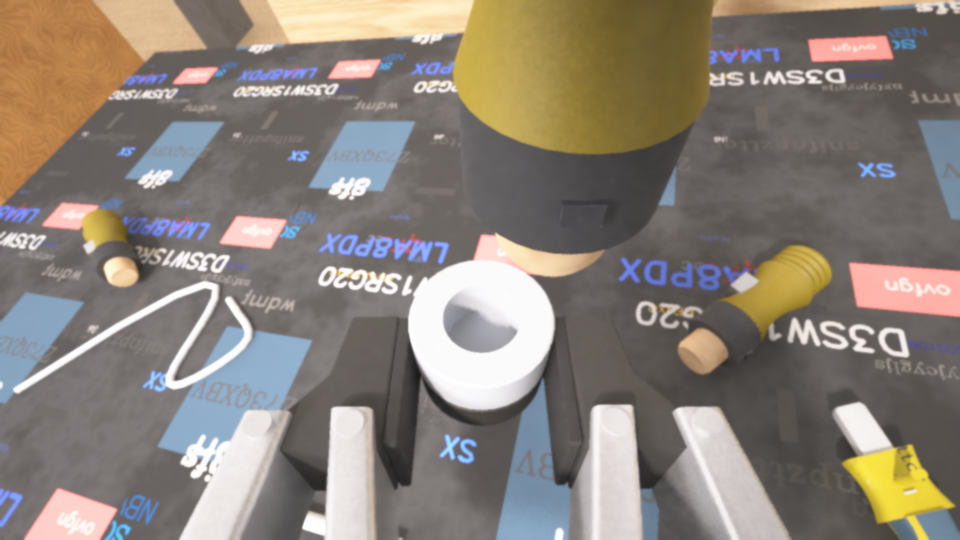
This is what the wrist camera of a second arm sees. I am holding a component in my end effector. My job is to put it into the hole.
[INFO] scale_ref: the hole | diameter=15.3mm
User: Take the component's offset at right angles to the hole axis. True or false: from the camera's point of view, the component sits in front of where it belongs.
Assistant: True

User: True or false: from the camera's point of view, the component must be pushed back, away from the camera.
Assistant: True

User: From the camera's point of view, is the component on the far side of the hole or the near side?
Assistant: The near side

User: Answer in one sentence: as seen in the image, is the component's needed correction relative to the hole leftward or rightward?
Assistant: Its needed correction is leftward.

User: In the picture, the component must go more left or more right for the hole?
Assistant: More left

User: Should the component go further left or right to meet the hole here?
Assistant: left
